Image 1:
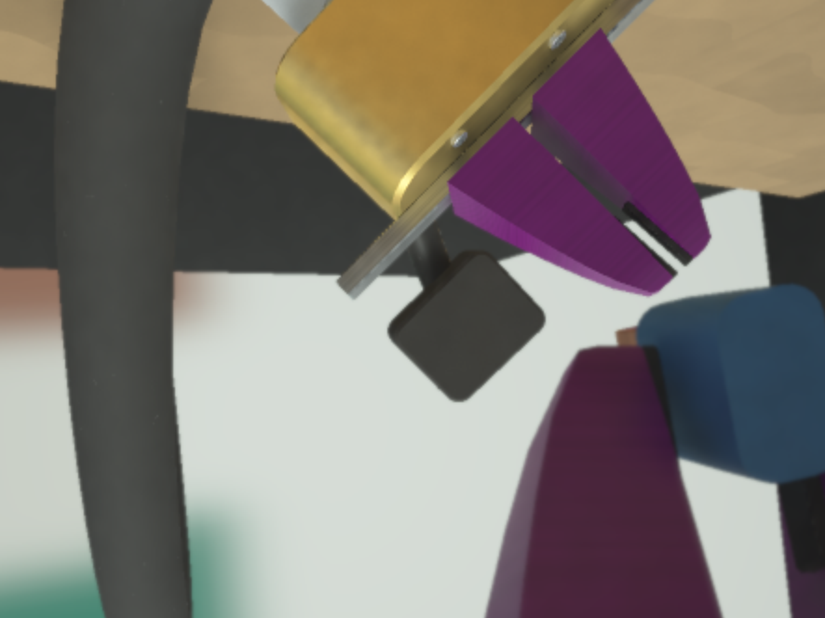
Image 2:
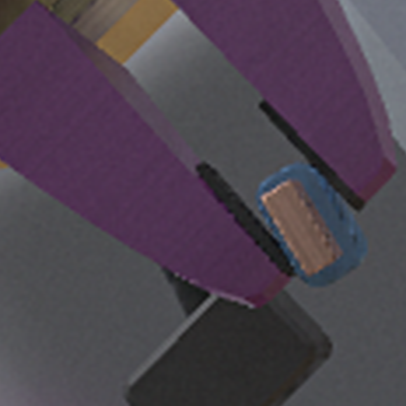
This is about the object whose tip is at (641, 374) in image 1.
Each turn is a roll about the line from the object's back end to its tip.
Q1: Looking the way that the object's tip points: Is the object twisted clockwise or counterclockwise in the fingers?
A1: Counterclockwise
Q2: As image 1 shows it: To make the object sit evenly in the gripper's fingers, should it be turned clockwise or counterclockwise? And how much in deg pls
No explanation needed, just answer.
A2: Clockwise, 13.4°
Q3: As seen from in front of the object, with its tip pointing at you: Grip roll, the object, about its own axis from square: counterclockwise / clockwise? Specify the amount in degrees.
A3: Clockwise, 13.4°
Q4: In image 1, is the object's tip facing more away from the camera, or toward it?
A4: Away
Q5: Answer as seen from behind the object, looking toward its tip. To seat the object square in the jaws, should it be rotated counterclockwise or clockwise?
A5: Clockwise
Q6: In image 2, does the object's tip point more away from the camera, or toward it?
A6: Toward
